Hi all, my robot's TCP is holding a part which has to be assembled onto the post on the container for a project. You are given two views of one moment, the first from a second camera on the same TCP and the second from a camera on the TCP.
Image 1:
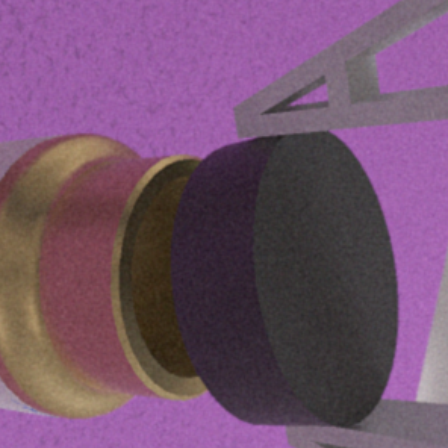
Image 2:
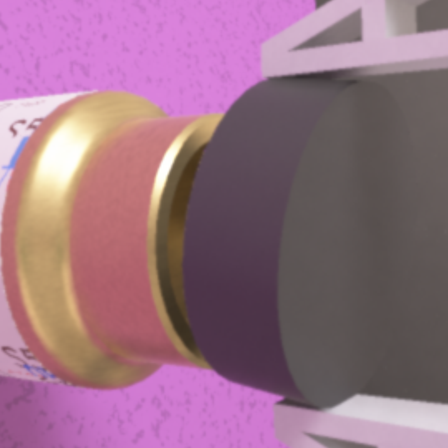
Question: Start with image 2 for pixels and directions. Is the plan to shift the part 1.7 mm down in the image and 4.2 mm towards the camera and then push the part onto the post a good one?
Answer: No. That move goes the wrong way. Swing the part's rear end 7 degrees up in the image, pivoting on its leading end. Move the part 1.7 mm down in the image and 4.2 mm away from the camera. Then push it straight on.

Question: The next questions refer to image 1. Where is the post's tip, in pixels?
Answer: [195, 275]

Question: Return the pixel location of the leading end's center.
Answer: [258, 280]

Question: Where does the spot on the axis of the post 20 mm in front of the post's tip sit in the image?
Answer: [296, 277]

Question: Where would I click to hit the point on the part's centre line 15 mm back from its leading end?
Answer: [335, 271]

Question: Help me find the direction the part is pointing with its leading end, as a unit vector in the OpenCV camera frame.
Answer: [-0.79, 0.16, 0.59]

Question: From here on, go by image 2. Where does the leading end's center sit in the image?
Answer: [270, 230]

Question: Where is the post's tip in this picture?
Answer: [230, 240]

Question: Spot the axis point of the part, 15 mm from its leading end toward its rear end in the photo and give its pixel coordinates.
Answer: [357, 243]

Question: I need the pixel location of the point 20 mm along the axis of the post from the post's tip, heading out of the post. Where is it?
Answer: [336, 242]

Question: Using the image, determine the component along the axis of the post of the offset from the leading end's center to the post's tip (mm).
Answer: 10.3 mm

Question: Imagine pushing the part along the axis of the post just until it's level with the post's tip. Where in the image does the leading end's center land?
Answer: [216, 229]

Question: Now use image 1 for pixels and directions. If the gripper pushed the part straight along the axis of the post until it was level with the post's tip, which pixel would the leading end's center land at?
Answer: [209, 279]

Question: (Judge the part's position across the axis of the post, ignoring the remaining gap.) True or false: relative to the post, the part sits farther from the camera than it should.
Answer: True

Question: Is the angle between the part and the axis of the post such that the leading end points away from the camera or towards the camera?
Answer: away

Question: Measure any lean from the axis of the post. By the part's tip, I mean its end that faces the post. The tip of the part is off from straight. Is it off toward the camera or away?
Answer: away
